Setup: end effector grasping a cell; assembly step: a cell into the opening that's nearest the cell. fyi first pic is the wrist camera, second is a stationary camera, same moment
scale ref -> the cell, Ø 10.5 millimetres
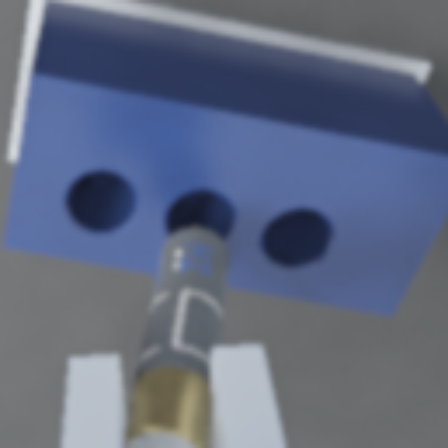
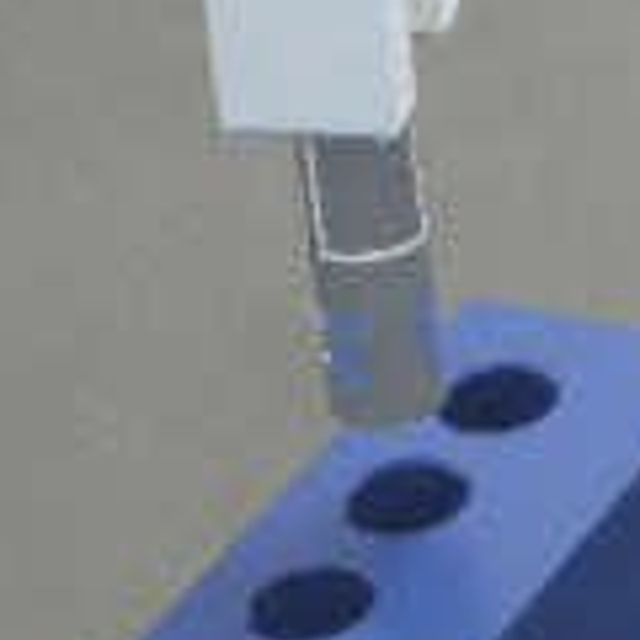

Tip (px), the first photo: [195, 255]
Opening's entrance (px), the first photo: [200, 222]
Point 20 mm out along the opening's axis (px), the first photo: [210, 293]
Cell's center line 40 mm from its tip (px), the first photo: [166, 438]
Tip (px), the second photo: [389, 405]
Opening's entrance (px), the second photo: [406, 495]
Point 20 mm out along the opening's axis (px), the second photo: [373, 311]
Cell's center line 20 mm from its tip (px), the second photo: [363, 200]
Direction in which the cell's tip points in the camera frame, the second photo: [0.06, 0.92, 0.38]
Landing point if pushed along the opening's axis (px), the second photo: [403, 486]
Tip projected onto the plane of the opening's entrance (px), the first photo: [191, 226]

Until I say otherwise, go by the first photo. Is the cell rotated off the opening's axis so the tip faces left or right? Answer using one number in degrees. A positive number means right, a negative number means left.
9

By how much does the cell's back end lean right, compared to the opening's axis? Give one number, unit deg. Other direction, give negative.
-9

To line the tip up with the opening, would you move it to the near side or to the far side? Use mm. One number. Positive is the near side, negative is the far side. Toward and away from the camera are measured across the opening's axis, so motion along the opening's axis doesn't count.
0

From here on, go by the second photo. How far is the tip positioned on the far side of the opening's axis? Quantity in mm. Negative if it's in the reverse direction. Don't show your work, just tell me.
2

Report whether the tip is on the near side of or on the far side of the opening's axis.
Far side
